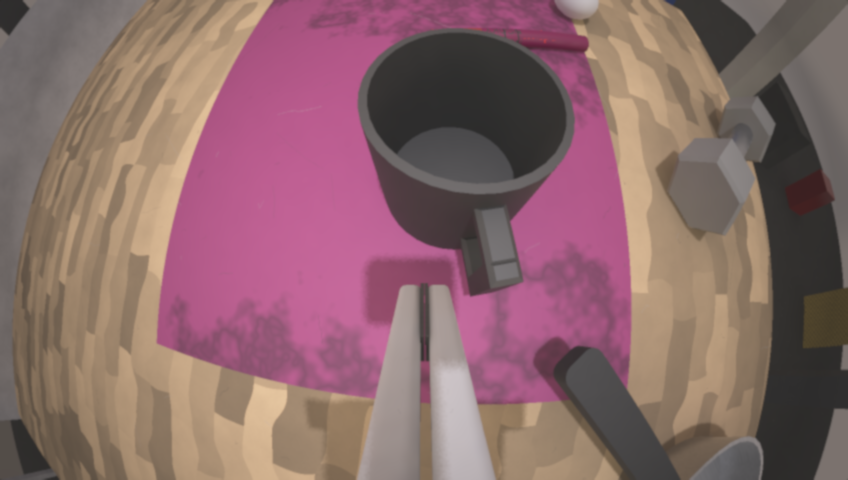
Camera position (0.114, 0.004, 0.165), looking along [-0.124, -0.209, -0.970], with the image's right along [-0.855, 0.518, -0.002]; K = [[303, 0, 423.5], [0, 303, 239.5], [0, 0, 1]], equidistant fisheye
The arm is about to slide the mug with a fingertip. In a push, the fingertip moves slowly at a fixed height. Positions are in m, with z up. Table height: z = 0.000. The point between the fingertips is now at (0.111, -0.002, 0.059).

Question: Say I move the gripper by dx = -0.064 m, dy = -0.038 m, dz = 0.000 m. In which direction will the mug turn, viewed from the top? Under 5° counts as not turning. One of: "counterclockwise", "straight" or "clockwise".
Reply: counterclockwise
